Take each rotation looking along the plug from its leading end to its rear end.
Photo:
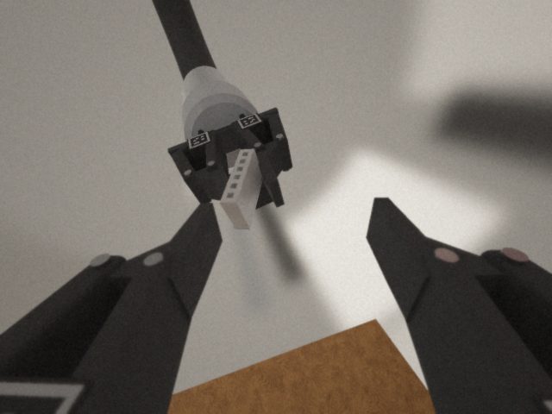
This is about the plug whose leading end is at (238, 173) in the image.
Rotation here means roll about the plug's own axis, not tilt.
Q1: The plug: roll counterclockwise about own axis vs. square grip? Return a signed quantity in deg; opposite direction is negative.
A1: -30

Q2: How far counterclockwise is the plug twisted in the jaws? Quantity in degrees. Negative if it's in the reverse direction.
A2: -30
